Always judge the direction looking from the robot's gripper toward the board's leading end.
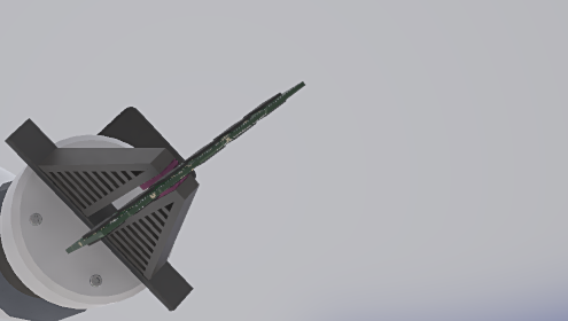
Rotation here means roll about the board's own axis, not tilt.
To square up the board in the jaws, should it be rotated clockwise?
yes

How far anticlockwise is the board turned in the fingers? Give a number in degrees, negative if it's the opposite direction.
8.6
